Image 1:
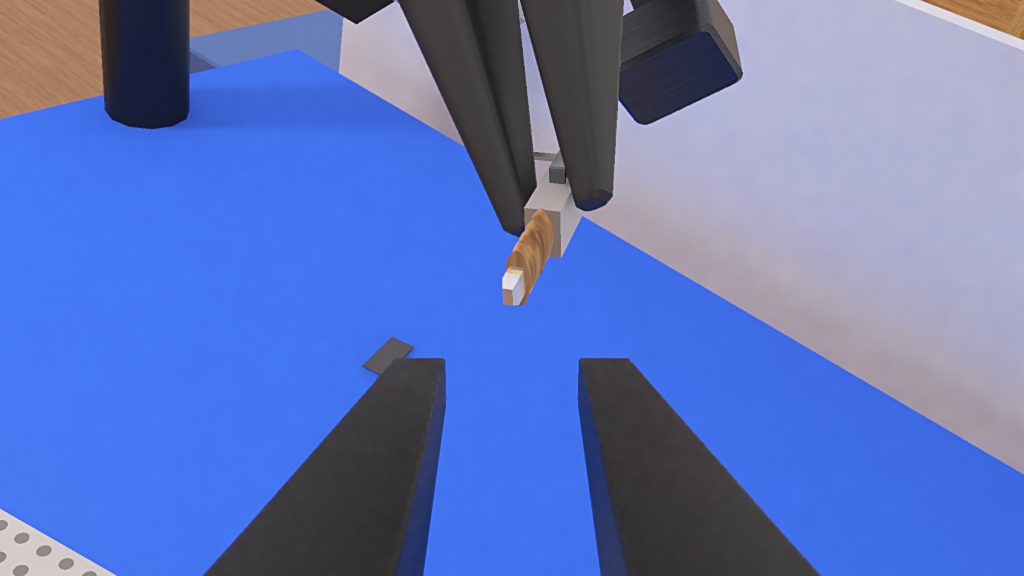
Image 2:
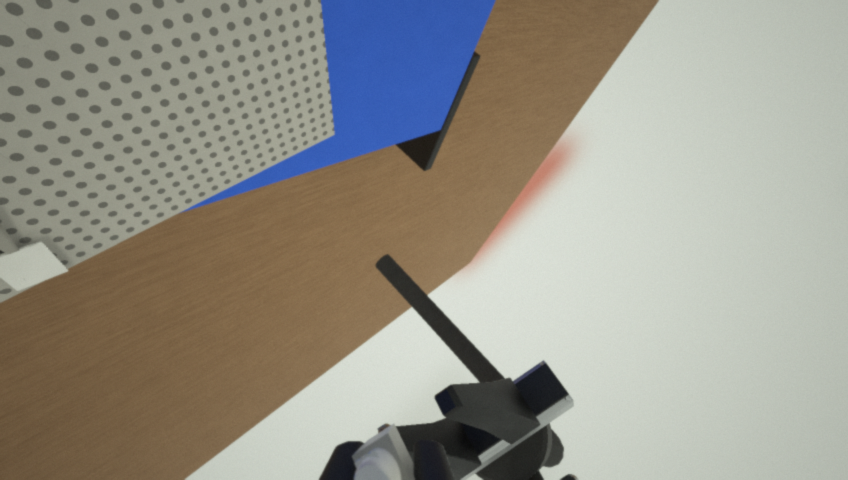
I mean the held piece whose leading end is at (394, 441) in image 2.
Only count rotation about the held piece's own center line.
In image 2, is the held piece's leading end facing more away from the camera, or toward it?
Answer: Away
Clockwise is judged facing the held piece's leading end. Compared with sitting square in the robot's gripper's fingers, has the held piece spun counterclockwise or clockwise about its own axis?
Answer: Clockwise
